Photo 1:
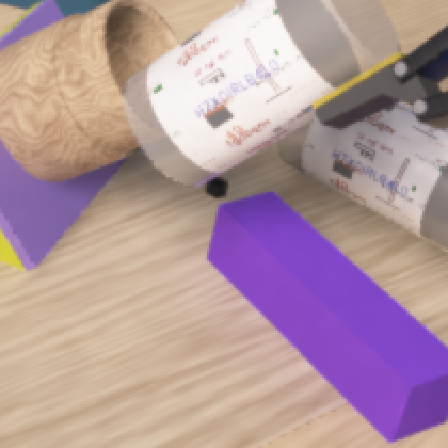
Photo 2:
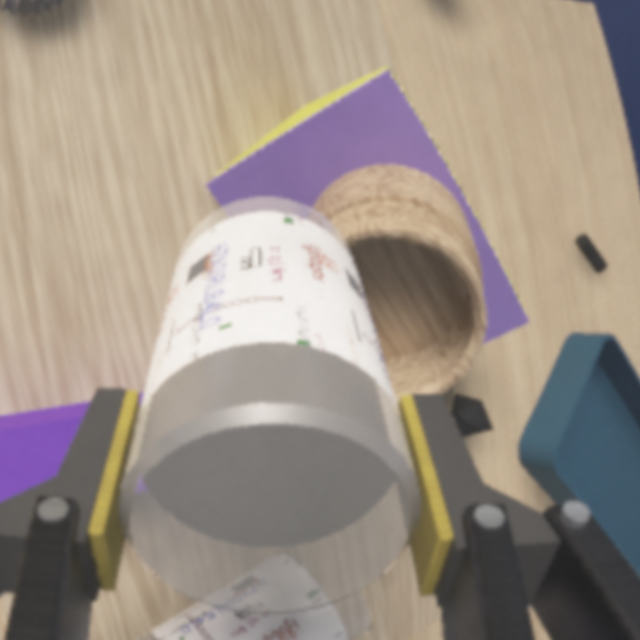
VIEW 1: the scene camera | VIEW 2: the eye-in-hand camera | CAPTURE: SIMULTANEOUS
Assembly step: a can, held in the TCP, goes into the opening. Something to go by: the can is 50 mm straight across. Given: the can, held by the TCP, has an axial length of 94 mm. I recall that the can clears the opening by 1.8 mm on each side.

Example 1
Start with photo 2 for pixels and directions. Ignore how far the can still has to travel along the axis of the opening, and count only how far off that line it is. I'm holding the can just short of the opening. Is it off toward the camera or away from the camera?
It's off toward the camera.
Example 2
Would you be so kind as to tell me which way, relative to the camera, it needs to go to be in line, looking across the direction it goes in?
Away from the camera
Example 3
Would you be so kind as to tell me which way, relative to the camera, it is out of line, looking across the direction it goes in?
Toward the camera
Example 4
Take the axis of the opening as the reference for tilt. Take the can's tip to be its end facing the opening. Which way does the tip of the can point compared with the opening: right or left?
Left
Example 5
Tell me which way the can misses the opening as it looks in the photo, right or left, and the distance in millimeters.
Left, 37 millimeters
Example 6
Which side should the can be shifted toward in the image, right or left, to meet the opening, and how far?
Right, 37 mm
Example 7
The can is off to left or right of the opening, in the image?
Left
